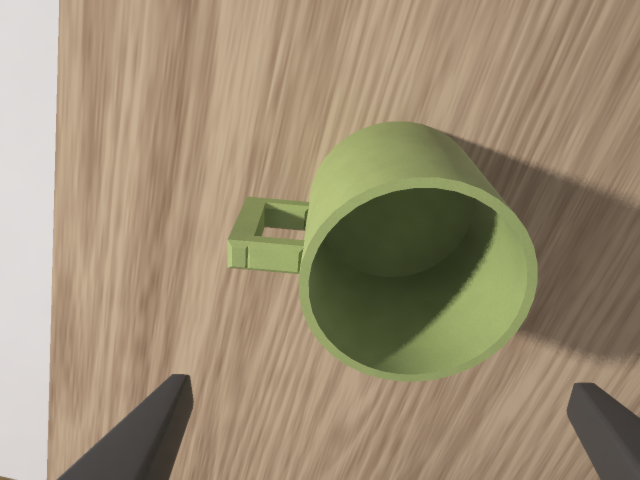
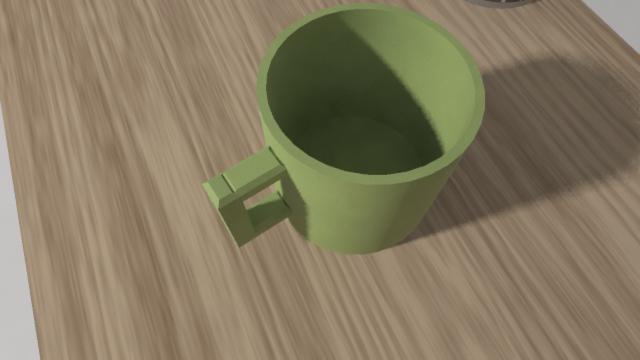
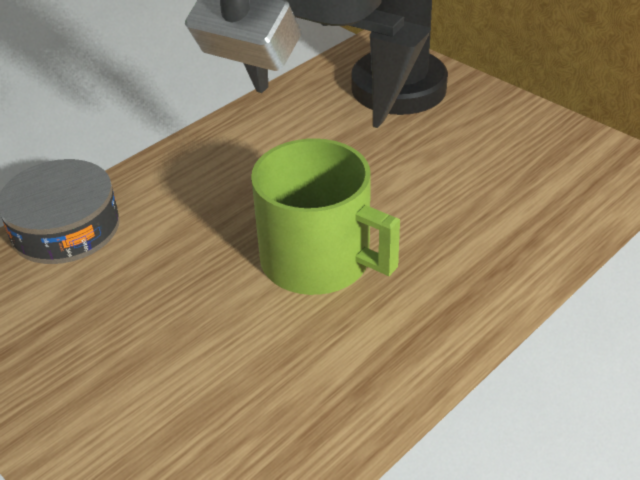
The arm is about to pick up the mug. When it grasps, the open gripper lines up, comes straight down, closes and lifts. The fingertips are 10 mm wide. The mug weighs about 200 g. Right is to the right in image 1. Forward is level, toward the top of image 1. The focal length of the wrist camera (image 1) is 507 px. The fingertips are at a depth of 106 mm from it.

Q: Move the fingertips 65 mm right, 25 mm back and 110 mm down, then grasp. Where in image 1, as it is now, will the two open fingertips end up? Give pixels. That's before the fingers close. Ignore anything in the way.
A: (416, 257) and (605, 260)

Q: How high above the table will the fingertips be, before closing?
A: 39 mm

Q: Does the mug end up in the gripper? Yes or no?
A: Yes

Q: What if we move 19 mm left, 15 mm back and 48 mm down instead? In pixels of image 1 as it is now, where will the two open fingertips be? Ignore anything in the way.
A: (174, 316) and (430, 321)

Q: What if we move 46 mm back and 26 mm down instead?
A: (231, 448) and (500, 454)

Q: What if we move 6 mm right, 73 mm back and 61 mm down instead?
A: (269, 424) and (477, 429)

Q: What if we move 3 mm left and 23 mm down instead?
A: (204, 324) and (520, 330)

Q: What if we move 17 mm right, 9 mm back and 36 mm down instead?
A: (286, 326) and (570, 331)

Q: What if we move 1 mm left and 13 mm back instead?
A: (193, 434) and (552, 442)

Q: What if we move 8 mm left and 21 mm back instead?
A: (169, 459) and (515, 468)
